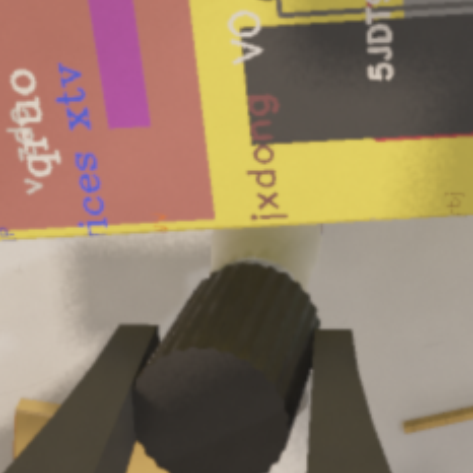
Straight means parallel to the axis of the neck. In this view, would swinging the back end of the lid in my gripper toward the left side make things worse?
Yes
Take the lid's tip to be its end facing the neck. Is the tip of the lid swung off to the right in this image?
Yes.
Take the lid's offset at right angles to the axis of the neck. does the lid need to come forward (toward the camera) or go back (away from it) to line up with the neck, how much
forward, 1.6 mm
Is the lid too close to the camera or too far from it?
Too far
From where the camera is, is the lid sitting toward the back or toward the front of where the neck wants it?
back
